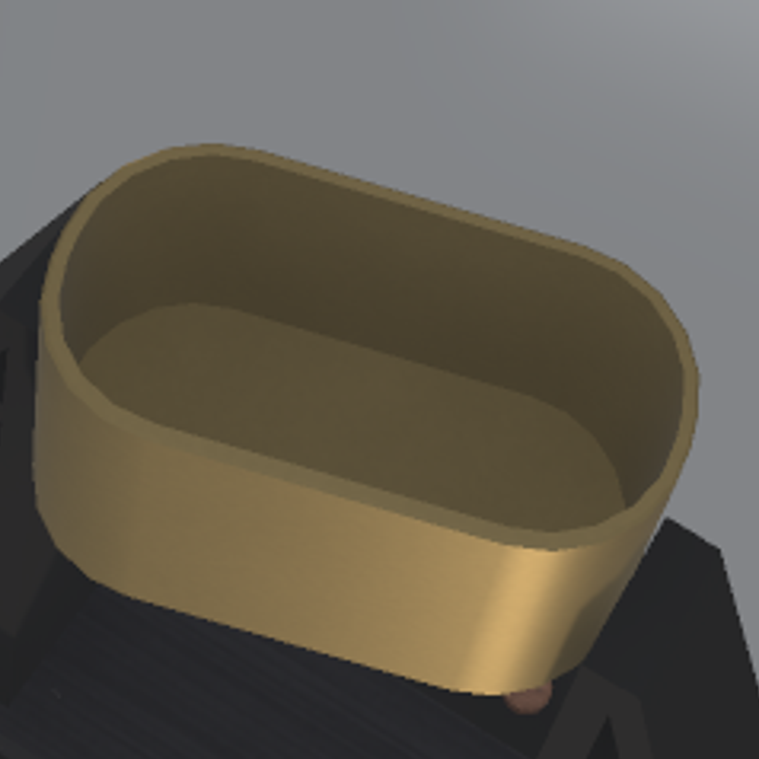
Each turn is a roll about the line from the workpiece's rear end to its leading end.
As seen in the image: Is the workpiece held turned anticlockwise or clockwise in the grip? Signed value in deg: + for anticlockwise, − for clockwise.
+16

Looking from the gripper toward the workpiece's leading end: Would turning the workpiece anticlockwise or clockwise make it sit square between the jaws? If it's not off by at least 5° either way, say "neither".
Anticlockwise

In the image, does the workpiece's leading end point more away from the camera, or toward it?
Toward

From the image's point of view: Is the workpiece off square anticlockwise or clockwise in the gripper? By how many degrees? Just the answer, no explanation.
16° anticlockwise
